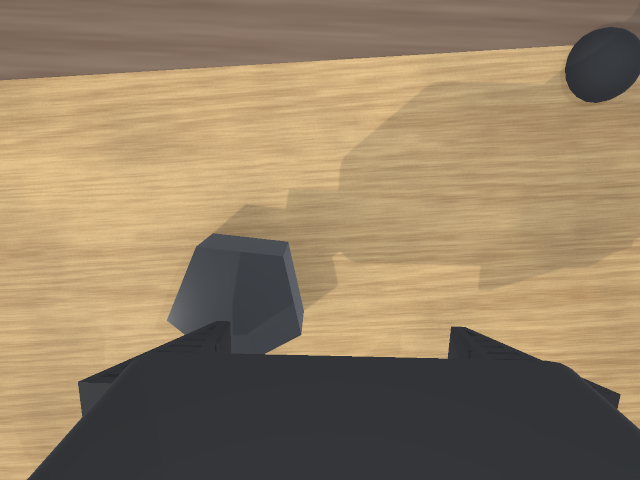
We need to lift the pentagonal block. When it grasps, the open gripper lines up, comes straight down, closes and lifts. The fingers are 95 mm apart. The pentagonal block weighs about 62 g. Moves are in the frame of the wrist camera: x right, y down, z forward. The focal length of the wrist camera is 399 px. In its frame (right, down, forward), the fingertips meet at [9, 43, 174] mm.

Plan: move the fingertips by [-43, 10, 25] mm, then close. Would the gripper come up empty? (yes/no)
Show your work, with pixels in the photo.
Open fingertips: [156, 344] and [347, 348]
Their height above the table: 14 mm
Way in: clear.
The fingers overlap it by 14 mm from their tips.
They meet a corner or a slope.
That's too steep for friction to hold.
Answer: yes
